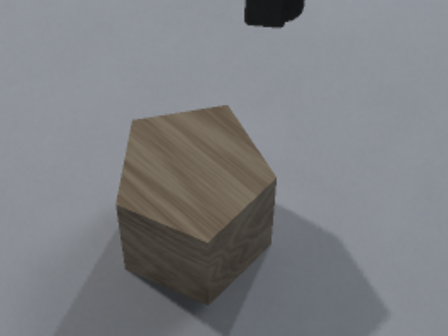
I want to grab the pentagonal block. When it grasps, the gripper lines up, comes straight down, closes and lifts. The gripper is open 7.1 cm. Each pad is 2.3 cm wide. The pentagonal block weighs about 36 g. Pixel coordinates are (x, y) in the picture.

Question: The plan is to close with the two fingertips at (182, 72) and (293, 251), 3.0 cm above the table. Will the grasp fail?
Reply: No
